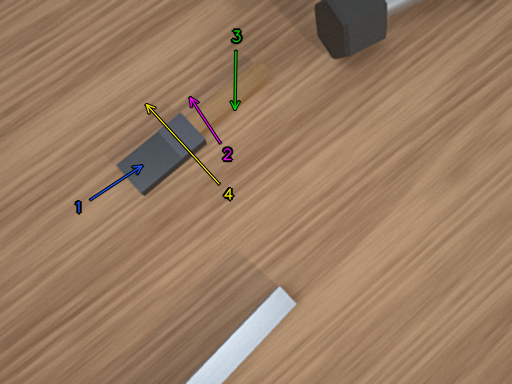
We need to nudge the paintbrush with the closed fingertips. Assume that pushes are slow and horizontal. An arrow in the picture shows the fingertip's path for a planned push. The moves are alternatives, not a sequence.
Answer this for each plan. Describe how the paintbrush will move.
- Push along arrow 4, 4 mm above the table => It slides, and turns clockwise by about 45° (seen from above).
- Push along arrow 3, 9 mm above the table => It slides, and turns clockwise by about 20° (seen from above).
